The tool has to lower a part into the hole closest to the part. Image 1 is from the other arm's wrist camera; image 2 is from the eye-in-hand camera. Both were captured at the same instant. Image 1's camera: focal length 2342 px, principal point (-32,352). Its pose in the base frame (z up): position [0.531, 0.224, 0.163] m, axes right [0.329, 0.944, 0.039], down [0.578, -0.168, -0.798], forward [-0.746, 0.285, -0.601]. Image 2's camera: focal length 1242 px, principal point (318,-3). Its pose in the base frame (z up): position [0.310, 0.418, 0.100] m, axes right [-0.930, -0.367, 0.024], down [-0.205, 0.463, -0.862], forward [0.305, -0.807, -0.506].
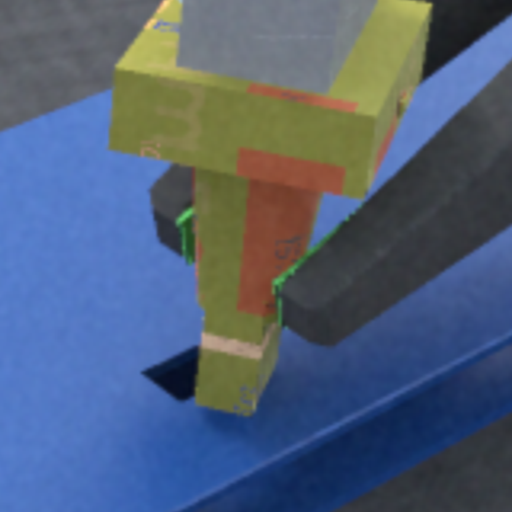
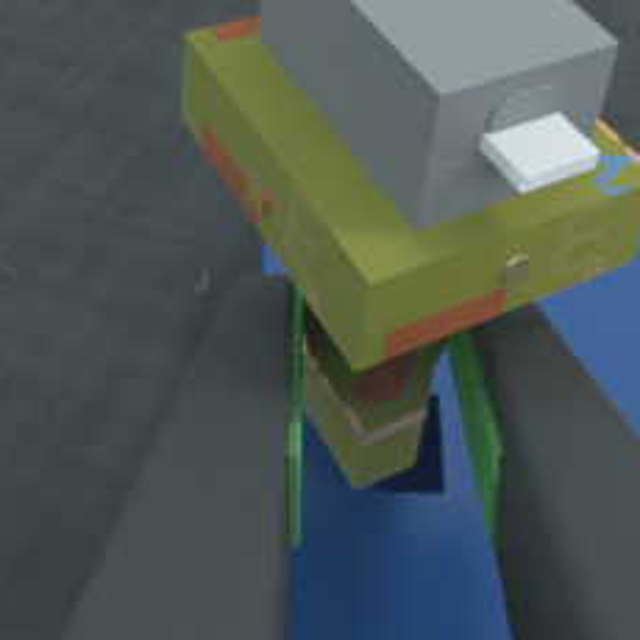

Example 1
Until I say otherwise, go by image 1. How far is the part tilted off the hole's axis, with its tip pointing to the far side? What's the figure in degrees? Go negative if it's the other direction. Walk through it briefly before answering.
If it were straight, the part would be seen about 53° from end-on
It's seen about 58° from end-on
Its top leans 58 - 53 = 5° to the far side, so its tip points to the near side
=> -5

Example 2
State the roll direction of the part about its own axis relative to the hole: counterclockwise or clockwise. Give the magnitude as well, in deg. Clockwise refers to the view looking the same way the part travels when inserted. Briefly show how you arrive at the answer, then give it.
Across its tip, its midline runs from (209,379) to (262,391)
Matched to the hole, that would run from (216,373) to (255,397)
So it's rolled about 31° counterclockwise
=> Counterclockwise, 31 deg

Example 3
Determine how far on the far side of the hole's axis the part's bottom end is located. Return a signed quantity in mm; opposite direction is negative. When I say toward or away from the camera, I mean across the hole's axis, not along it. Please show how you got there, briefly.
Image 1: tip at (235,385), hole at (199,368)
Image 2: tip at (353,432), hole at (408,440)
Let g be the gap along the axis, d the offset away from image 1's camera, and s the offset to the right in image 1
s ≈ 4.5 mm
In image 1 it looks -1.5 mm out along the axis: 0.8 g + 0.6 d - 0.01 s = -1.5
In image 2 it looks 0.1 mm out along the axis: 0.65 g - 0.51 d - 0.56 s = 0.1
Solving: g = 1.0 mm, d = -3.8 mm
=> -3.8

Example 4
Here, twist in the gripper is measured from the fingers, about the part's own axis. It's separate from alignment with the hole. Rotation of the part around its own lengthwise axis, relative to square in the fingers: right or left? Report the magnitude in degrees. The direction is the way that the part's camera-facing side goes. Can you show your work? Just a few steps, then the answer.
Across its tip, its midline runs from (209,379) to (262,391)
Square in the fingers, that would run from (215,373) to (256,397)
So it's rolled about 29° right
=> Right, 29 deg
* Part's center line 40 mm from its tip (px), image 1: (274,76)
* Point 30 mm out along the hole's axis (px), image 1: (226,156)
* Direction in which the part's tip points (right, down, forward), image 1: [-0.05, 0.85, 0.52]
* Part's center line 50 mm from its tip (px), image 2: (419,56)
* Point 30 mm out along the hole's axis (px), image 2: (427,222)
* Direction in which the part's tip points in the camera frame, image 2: [-0.09, 0.82, 0.56]
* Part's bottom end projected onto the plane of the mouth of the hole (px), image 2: (352,439)
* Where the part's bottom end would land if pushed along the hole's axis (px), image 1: (234,392)
